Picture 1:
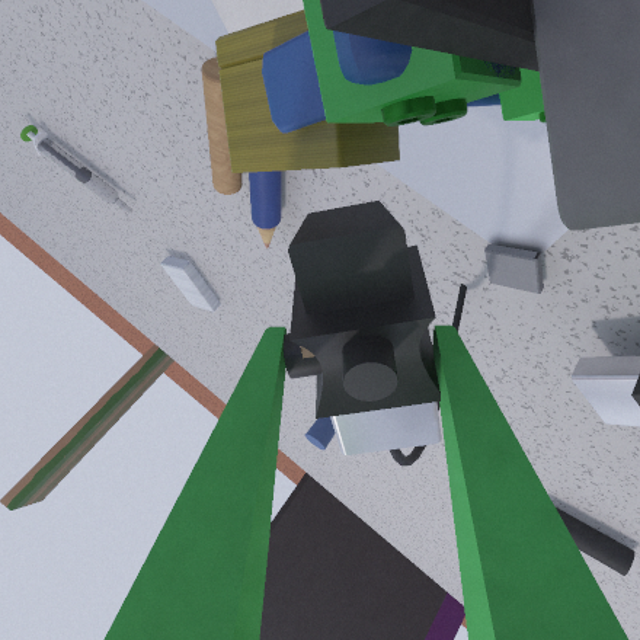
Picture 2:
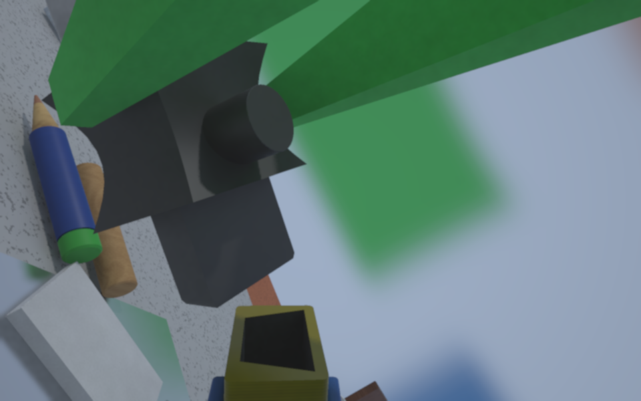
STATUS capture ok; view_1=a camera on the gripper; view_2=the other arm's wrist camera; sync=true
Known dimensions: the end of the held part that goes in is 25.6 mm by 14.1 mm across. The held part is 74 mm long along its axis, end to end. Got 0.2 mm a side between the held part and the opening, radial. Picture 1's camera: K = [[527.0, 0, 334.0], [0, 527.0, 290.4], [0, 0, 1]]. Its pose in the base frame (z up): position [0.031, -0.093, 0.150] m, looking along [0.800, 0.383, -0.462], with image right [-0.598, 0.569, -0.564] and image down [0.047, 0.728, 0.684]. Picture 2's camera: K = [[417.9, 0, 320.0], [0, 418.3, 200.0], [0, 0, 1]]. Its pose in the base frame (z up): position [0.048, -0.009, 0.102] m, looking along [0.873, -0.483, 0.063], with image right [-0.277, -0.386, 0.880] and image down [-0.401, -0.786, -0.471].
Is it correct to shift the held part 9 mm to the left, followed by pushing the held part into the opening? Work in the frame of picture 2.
Not yet. That move goes the wrong way. Swing the held part's back end 20° to the right and 8° toward the viewer, pivoting on its tip. Twist it 38° anticlockwise, as seen from its back end. Shift the held part 9 mm to the right. Then guide it straight in.
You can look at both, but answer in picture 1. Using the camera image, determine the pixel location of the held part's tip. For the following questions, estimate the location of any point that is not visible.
[343, 220]
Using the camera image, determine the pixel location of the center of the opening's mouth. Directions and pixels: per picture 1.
[313, 166]
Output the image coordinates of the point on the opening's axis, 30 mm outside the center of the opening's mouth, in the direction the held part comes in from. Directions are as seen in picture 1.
[325, 306]
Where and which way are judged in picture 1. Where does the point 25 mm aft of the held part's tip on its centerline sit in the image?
[362, 307]
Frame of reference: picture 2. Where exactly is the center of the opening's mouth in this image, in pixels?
[276, 336]
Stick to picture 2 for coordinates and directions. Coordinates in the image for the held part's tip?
[236, 283]
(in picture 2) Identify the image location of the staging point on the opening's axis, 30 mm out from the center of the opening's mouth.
[280, 202]
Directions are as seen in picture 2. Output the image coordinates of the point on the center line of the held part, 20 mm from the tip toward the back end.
[205, 193]
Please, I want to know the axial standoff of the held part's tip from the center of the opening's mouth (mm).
12
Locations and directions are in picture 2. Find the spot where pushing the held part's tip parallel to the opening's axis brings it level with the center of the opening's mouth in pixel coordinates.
[236, 337]
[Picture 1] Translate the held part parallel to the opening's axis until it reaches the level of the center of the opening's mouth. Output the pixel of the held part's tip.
[339, 163]
